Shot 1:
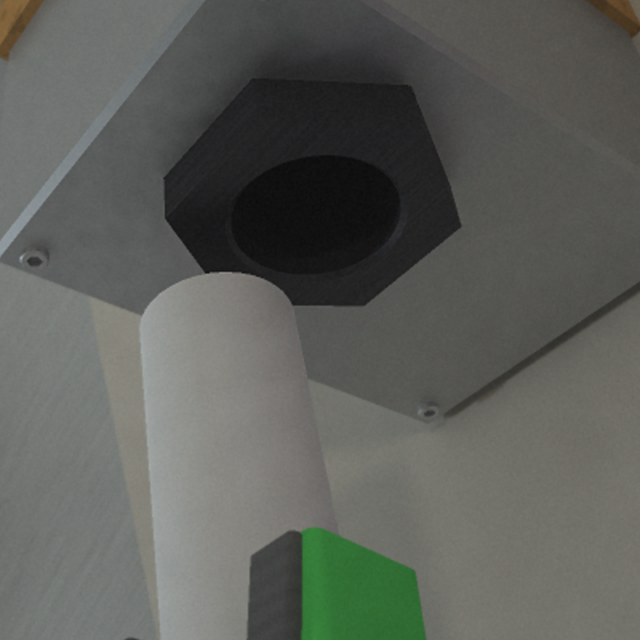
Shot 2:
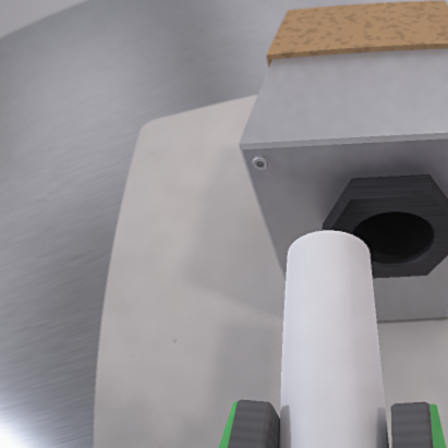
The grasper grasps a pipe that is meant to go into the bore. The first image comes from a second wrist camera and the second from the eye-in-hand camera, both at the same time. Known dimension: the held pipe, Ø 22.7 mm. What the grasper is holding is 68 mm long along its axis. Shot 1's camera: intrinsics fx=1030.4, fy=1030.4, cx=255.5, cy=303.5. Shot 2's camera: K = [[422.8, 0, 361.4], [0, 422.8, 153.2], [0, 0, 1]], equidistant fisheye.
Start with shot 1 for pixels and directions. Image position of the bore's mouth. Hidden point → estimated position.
(316, 222)

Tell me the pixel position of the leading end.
(217, 326)

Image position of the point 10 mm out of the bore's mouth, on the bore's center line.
(325, 275)

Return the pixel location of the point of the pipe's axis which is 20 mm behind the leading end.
(233, 439)

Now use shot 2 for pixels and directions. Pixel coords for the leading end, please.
(328, 257)

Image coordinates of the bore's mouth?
(393, 241)

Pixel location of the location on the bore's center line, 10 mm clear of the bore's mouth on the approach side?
(394, 269)

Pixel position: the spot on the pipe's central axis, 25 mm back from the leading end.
(330, 338)

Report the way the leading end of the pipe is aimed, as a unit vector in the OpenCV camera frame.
[-0.07, -0.62, 0.78]

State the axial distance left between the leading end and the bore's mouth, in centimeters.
0.90

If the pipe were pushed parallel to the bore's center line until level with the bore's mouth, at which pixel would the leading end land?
(330, 232)

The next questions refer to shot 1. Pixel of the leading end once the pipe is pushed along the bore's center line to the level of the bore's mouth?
(214, 279)

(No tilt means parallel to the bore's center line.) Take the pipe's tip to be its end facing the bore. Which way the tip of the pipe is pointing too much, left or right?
It points too much to the left.

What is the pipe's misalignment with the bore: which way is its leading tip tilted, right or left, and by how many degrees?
Left, 3 degrees

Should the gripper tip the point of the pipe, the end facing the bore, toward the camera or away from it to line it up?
Toward the camera

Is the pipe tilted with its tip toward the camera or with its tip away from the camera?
It's tilted 3° with its tip away from the camera.

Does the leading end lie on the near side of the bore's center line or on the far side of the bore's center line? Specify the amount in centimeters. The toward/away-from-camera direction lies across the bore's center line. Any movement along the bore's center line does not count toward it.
0.99 cm to the far side

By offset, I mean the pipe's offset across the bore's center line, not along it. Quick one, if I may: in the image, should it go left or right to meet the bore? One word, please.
right

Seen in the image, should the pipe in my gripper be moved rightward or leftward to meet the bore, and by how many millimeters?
Rightward, 16.0 mm

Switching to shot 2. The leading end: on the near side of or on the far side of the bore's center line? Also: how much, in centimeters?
0.39 cm to the near side
